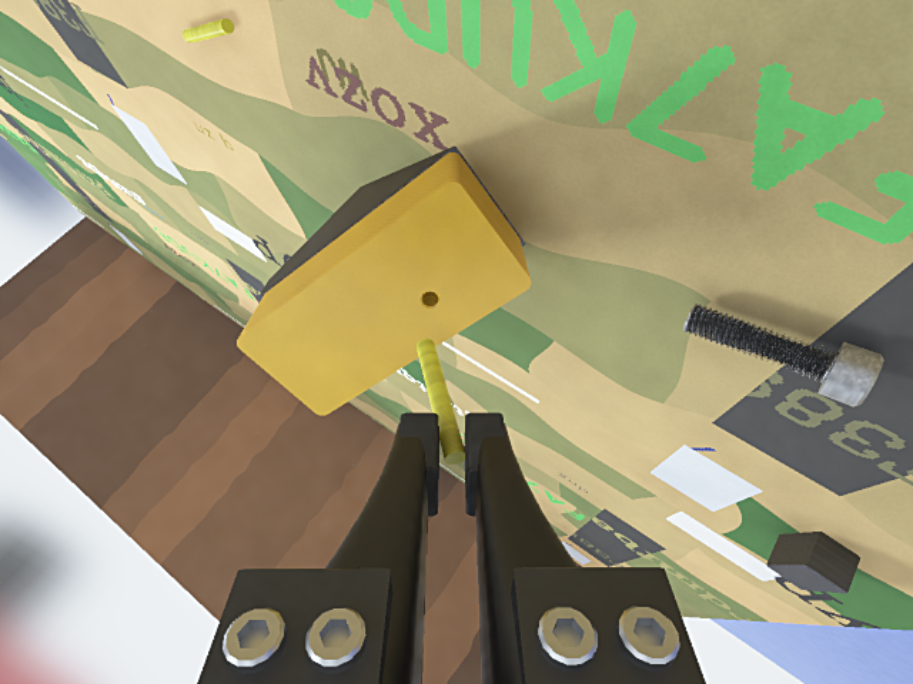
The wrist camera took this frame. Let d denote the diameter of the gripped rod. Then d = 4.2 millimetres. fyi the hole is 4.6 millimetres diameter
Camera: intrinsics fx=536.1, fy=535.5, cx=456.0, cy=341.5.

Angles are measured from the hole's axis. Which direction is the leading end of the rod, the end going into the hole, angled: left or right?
left

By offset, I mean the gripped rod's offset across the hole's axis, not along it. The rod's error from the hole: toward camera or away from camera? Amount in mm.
Toward camera, 3 mm.

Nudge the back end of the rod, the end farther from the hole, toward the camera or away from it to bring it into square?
Toward the camera

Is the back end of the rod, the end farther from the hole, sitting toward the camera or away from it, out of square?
Away from it

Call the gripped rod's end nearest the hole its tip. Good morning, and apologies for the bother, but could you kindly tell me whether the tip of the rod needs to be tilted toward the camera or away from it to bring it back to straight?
Away
